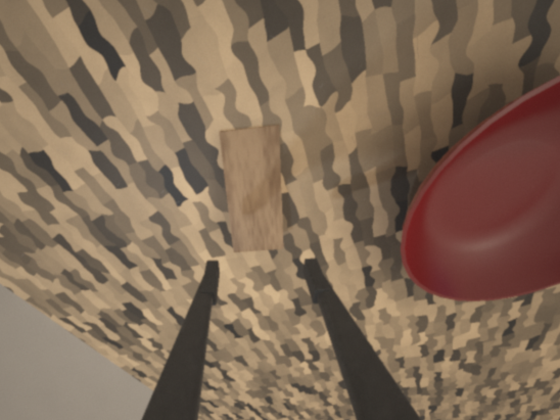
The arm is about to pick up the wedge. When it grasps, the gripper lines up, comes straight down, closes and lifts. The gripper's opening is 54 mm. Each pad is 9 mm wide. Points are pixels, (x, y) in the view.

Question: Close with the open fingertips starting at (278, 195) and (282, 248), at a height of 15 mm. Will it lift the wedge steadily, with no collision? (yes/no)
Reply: no
